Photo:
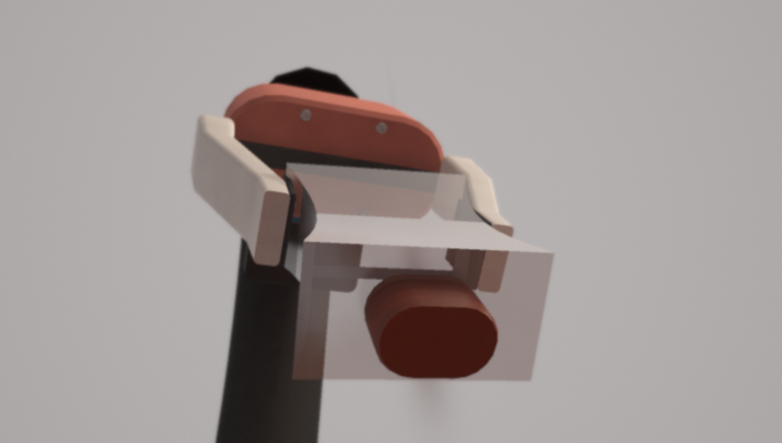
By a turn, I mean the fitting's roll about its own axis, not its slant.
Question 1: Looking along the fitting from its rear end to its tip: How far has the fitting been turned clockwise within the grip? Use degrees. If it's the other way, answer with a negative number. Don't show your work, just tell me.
5.3
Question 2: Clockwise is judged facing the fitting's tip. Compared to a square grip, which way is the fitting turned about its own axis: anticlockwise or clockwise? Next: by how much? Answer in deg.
5.3 degrees anticlockwise
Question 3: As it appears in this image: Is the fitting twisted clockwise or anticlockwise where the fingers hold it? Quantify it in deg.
5.3 degrees anticlockwise
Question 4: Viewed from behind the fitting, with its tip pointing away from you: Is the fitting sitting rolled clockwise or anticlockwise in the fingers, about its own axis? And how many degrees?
5.3 degrees clockwise
